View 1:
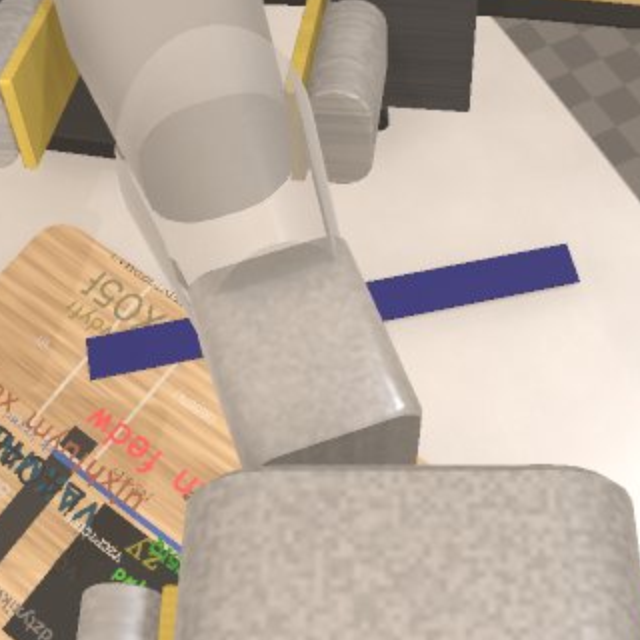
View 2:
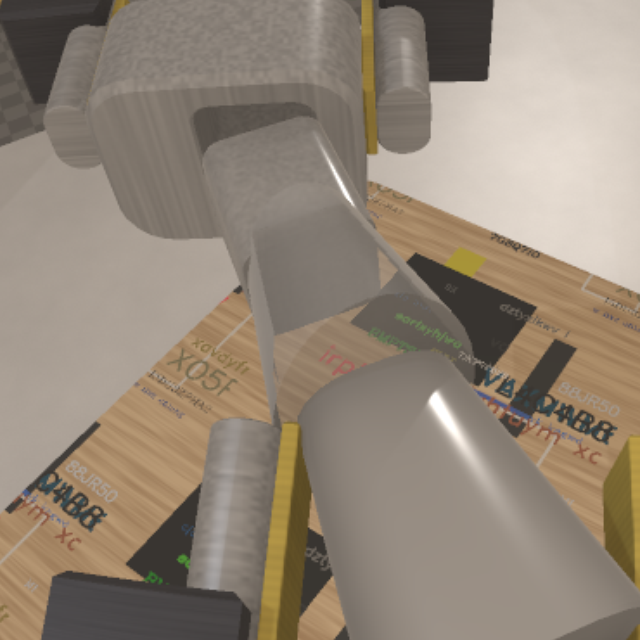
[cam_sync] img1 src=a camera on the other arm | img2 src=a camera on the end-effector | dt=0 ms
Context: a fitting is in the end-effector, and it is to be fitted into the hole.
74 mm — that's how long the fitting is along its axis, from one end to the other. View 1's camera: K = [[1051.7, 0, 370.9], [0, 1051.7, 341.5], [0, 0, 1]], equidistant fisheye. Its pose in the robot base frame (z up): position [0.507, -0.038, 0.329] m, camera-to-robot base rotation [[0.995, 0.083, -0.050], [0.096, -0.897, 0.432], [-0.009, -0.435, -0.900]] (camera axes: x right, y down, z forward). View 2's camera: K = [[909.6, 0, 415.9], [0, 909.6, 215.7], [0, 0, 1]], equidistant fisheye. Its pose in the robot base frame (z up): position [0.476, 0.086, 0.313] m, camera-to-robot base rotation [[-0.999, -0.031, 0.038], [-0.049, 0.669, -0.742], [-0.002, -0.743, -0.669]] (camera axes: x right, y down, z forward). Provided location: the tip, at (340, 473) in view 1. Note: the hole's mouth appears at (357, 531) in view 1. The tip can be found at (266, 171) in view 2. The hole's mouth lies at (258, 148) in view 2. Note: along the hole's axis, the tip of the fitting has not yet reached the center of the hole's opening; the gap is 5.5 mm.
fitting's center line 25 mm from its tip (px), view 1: (258, 266)
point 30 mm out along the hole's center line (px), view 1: (359, 277)
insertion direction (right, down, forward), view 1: [0.00, 0.81, -0.59]
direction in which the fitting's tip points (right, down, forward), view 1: [0.35, 0.80, -0.48]
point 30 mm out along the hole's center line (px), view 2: (244, 334)
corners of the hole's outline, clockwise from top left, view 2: (189, 109), (312, 103), (322, 183), (210, 188)
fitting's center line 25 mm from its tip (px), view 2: (328, 308)
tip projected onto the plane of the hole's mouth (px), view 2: (268, 142)
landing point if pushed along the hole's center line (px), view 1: (339, 525)

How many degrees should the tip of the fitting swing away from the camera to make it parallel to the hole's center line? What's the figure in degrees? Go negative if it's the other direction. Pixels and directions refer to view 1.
-5

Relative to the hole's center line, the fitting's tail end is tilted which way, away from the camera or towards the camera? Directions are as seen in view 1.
towards

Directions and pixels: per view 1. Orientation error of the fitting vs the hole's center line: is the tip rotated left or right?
right

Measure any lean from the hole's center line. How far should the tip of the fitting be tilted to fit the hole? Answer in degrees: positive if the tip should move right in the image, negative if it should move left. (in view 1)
-21°

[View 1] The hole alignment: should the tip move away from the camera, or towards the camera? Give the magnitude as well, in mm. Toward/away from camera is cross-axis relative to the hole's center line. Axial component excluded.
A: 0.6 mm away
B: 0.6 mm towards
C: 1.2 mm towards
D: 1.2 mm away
D

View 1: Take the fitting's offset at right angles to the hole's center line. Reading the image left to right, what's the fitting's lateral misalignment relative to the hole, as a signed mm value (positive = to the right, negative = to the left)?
-1.6 mm

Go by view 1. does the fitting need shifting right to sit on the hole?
yes

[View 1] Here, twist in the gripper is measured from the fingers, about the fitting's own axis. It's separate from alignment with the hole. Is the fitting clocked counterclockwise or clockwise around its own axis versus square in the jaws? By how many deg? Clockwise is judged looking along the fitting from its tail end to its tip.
2° counterclockwise
